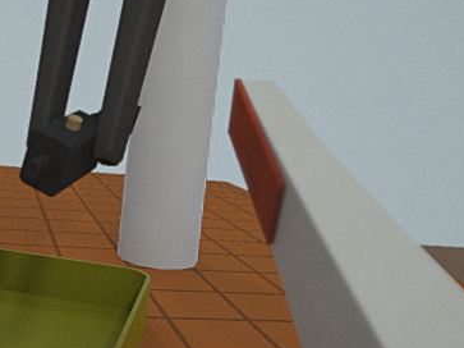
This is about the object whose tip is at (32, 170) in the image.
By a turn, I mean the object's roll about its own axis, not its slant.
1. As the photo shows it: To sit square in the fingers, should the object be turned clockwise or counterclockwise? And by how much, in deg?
23° counterclockwise
